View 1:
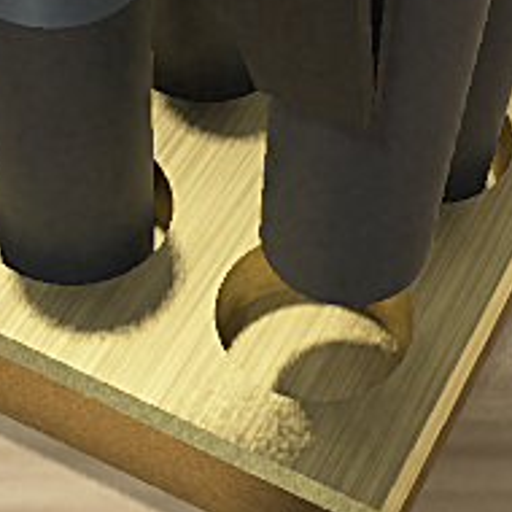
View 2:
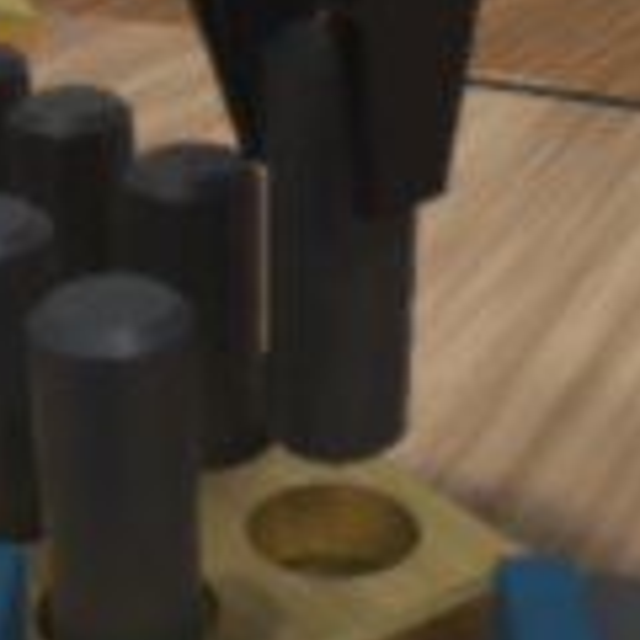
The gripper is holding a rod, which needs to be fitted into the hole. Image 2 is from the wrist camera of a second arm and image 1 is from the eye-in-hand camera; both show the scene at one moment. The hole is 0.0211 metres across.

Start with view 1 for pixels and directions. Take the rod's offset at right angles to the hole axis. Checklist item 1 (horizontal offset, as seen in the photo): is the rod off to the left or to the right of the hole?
Right

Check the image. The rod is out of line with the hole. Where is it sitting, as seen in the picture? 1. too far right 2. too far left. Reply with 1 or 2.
1

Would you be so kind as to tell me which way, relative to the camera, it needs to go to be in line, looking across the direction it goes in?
Toward the camera

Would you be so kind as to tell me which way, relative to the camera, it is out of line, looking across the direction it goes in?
Away from the camera

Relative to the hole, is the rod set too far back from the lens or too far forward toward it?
Too far back from the lens, 1.2 mm.
